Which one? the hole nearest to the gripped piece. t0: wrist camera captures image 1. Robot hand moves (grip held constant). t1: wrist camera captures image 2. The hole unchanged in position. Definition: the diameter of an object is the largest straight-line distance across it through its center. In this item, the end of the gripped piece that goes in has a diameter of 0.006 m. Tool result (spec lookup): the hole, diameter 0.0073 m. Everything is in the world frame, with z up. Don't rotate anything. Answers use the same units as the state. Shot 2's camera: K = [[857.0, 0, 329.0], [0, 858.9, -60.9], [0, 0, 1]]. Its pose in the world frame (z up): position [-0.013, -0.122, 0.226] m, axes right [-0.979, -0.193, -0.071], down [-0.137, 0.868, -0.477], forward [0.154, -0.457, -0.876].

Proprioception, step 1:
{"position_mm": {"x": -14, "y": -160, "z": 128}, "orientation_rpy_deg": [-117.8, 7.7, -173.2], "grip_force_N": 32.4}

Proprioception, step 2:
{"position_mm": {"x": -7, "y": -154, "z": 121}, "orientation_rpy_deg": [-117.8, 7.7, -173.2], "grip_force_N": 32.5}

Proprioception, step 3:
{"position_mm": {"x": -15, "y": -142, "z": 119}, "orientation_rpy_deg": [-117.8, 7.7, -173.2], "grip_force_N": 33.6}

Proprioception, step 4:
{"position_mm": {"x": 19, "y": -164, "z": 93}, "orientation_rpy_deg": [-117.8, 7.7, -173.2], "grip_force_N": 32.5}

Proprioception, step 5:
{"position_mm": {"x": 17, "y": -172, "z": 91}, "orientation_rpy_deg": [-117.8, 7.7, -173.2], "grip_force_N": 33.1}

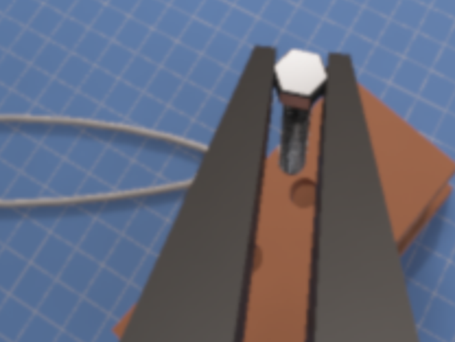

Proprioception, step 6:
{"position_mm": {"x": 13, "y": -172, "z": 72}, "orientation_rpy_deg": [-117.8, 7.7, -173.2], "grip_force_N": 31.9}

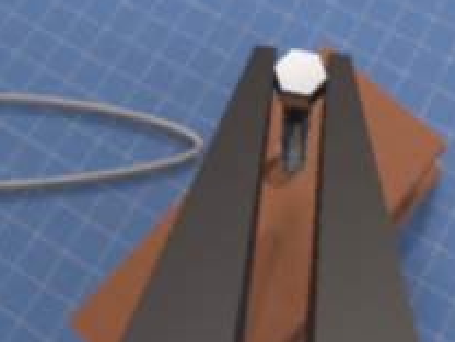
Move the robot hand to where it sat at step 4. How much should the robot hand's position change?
{"x": 6, "y": 8, "z": 21}
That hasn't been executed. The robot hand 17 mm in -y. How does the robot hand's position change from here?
{"x": 0, "y": -17, "z": 0}
